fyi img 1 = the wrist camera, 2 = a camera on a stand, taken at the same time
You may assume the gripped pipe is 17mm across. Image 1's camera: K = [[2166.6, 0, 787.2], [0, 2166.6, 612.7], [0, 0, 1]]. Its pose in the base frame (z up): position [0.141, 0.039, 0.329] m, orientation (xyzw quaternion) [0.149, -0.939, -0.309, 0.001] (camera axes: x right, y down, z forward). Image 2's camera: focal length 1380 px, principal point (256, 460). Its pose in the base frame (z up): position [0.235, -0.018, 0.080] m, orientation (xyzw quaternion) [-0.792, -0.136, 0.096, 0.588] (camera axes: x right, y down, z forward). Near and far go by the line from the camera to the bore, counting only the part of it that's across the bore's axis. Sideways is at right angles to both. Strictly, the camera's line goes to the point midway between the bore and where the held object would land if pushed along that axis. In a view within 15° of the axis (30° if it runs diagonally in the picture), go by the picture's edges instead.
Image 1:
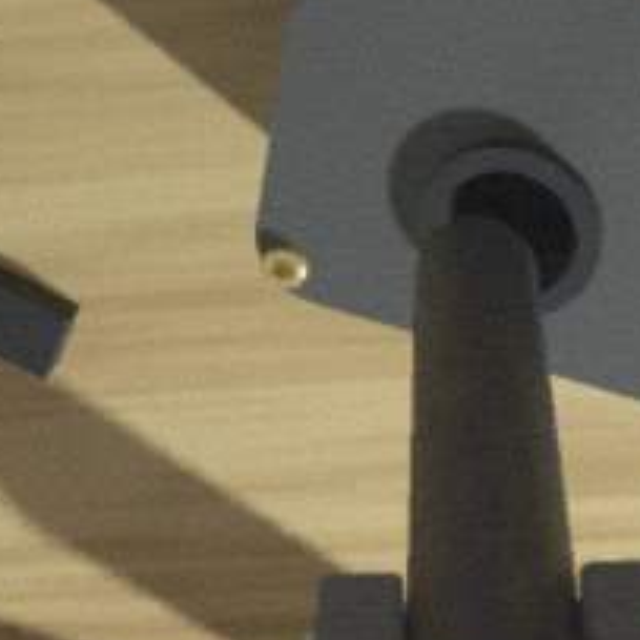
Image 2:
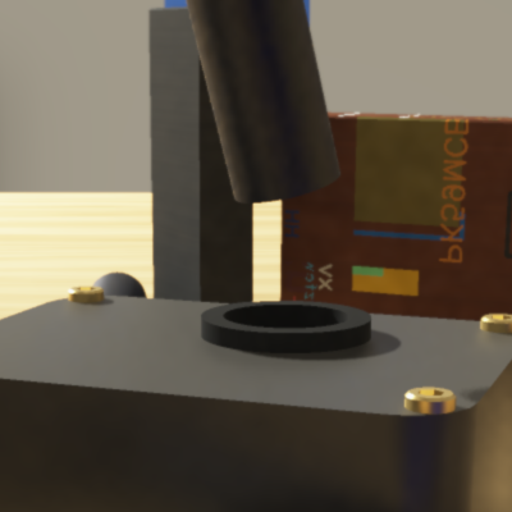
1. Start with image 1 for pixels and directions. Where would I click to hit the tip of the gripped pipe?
(476, 274)
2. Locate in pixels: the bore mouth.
(508, 235)
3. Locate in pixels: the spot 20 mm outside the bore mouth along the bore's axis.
(481, 296)
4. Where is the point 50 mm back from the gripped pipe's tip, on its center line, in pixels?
(483, 407)
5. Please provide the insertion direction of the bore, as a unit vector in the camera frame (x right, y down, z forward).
[0.09, -0.58, 0.81]
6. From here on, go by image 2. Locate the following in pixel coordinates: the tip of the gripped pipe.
(287, 185)
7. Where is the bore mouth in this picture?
(286, 315)
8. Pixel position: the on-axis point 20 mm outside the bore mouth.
(287, 192)
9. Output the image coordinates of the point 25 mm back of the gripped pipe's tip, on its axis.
(250, 23)
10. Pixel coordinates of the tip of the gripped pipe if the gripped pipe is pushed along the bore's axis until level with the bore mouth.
(285, 320)
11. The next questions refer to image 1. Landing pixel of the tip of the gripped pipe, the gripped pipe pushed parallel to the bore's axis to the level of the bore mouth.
(506, 208)
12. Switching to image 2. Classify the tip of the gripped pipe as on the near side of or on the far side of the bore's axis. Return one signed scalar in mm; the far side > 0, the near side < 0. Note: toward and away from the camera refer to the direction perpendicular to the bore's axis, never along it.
-4.3
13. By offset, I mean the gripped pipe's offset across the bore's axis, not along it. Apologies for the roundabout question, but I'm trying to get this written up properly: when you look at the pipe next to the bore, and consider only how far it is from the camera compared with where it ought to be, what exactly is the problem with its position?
It's too close to the camera
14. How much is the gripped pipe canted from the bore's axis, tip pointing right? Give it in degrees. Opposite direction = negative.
13.6
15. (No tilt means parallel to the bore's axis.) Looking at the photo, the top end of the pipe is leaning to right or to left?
left
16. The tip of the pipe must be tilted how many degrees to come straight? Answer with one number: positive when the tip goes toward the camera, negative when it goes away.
+7.9°
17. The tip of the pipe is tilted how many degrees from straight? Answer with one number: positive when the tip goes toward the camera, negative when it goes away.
-7.9°
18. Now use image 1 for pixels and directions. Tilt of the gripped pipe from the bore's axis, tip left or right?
left
